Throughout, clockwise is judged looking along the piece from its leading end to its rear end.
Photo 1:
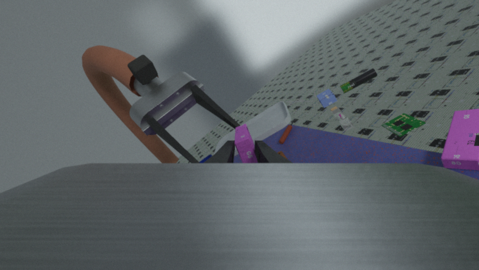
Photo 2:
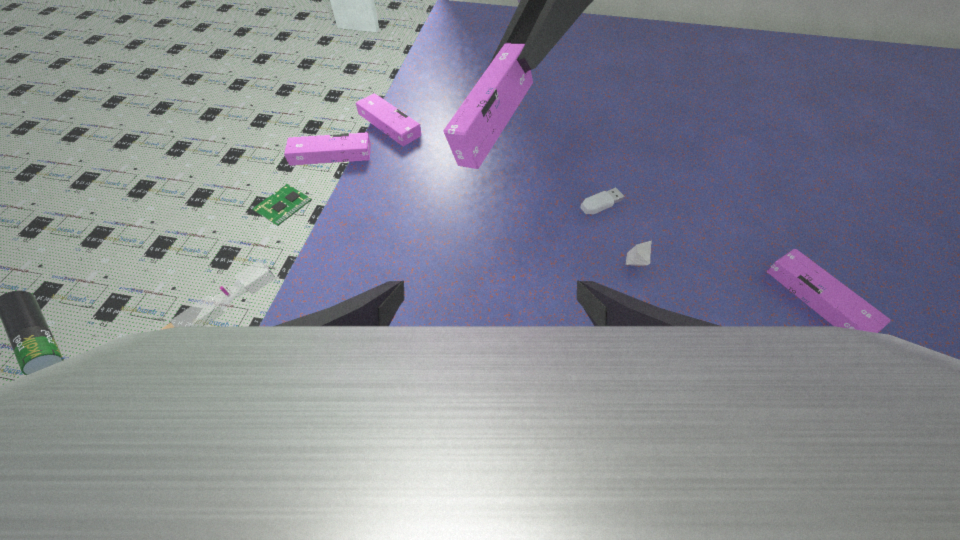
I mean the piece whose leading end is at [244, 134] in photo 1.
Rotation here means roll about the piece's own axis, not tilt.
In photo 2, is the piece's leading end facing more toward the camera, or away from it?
toward
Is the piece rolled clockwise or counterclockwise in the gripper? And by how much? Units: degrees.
clockwise, 22°
